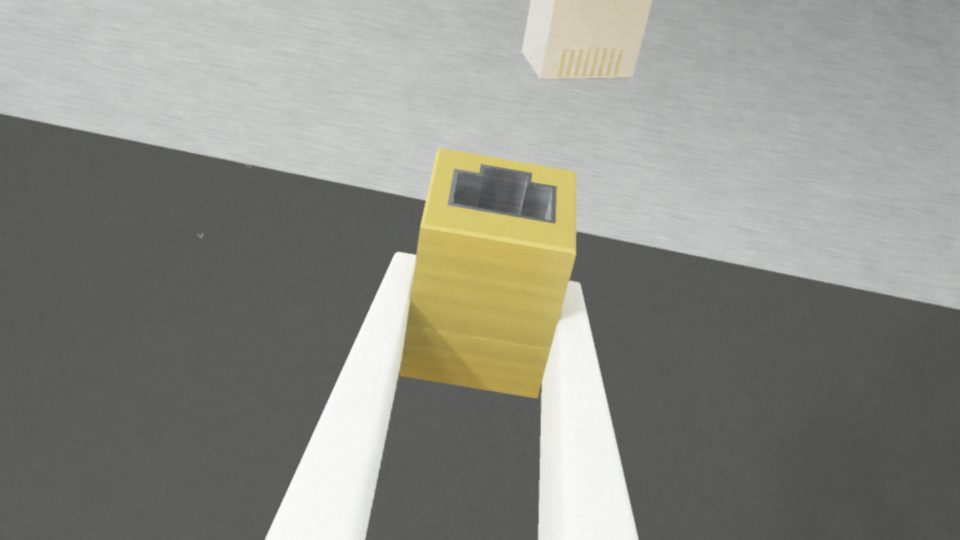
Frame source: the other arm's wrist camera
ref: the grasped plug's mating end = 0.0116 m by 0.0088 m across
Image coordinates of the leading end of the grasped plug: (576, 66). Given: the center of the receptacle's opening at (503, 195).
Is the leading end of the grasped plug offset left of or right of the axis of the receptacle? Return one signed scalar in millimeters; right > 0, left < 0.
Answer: 5.3

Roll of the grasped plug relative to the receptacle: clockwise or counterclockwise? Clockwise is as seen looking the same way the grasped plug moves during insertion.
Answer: counterclockwise

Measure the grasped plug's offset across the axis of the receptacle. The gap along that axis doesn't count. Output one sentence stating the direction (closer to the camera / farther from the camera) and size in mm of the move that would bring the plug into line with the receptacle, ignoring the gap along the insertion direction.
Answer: Move it 4.1 mm closer to the camera.

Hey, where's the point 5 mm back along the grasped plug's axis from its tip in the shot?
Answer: (584, 26)

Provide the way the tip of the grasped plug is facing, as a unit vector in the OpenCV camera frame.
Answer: [-0.13, 0.77, 0.62]

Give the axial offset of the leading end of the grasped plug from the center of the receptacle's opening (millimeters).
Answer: 17.2 mm

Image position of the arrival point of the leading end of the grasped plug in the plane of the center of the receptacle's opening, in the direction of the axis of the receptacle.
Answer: (548, 187)

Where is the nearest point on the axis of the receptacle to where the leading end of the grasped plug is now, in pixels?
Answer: (528, 72)

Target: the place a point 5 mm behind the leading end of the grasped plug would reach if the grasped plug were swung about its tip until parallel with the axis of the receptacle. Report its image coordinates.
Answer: (585, 27)

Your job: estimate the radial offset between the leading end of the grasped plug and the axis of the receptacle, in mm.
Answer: 6.7 mm
